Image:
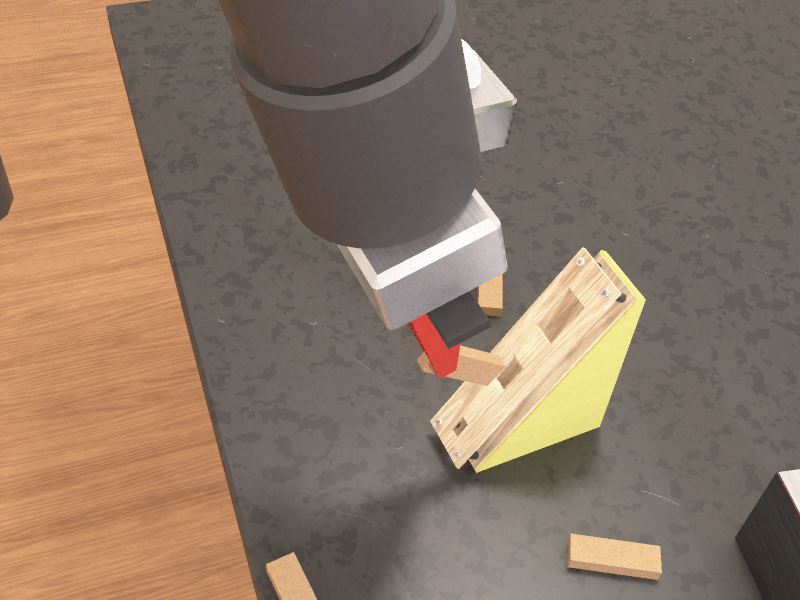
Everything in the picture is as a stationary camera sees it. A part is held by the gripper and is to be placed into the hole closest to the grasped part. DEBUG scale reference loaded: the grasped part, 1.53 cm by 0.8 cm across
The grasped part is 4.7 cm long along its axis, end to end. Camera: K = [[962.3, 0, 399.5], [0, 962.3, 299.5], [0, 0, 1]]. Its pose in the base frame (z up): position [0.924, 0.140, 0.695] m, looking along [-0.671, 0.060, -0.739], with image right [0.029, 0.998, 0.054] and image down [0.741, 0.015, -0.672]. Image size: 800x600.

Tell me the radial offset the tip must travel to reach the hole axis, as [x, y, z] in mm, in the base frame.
[-0.3, -0.5, -0.6]
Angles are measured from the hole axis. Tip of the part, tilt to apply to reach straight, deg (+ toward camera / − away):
-3°
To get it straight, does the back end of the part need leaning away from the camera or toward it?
Toward the camera
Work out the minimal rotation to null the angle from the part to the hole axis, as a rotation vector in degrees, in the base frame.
[0, 2, 3]
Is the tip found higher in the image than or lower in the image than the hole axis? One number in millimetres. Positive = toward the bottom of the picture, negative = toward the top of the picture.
-0.2
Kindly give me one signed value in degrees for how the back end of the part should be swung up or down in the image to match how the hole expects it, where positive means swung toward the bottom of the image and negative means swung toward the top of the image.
+3°
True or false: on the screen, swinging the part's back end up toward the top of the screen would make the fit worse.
True
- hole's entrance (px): [507, 373]
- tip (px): [493, 370]
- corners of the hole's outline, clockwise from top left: [512, 357], [520, 369], [502, 390], [494, 377]
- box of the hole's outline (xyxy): [494, 357, 520, 390]
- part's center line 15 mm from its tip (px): [473, 366]
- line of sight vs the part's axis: 44°
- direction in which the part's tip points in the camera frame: [0.74, 0.21, 0.64]
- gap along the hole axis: 12.5 mm
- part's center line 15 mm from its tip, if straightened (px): [474, 367]
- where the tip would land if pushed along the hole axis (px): [508, 373]
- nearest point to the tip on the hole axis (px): [492, 371]
